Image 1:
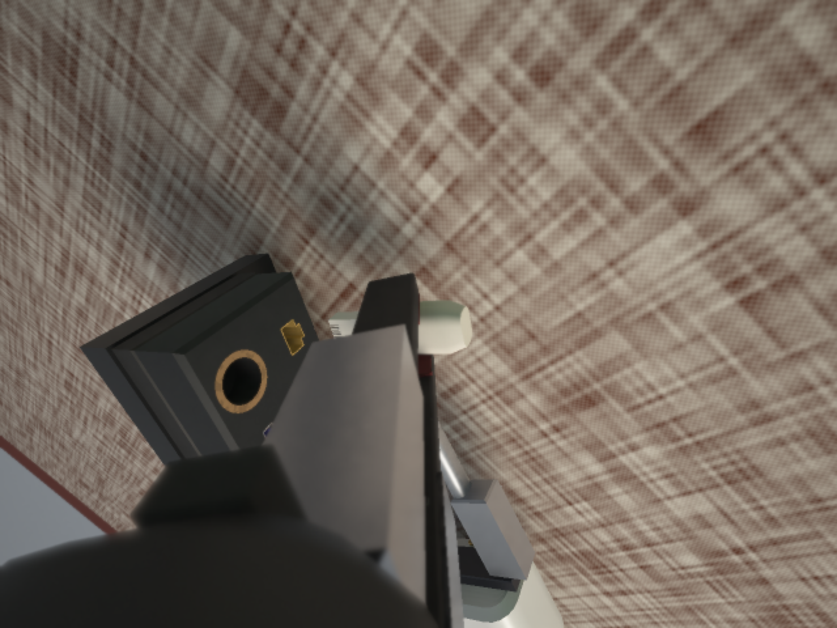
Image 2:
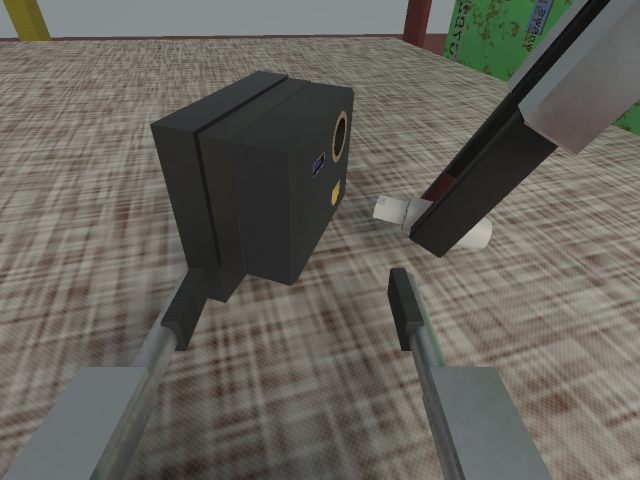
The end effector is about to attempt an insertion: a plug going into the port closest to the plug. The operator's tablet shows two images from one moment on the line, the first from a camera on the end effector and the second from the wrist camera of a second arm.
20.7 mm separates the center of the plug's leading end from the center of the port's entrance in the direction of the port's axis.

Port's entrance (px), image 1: [292, 337]
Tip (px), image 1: [336, 329]
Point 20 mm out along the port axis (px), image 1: [331, 338]
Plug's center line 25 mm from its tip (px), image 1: [392, 328]
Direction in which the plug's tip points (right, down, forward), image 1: [-0.91, 0.03, 0.41]
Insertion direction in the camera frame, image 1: [-0.89, 0.01, 0.45]
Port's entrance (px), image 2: [335, 192]
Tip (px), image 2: [375, 205]
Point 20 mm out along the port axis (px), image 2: [374, 200]
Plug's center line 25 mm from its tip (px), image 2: [426, 218]
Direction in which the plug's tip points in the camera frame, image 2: [-0.94, -0.27, 0.20]
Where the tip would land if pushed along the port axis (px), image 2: [336, 197]
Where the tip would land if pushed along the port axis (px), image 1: [296, 328]
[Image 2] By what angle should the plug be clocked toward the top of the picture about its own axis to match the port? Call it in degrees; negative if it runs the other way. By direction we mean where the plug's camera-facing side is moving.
-3
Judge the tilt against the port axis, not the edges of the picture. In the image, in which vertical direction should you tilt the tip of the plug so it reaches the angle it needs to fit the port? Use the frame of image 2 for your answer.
Down
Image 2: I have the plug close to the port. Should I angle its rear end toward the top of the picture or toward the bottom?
Top
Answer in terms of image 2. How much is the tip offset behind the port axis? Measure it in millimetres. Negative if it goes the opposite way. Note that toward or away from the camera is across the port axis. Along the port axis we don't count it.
3.6
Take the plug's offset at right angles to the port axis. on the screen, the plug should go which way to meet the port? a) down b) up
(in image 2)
b
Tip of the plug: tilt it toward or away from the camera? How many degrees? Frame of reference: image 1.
Away, 3°
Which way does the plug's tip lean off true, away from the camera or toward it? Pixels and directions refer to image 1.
Toward
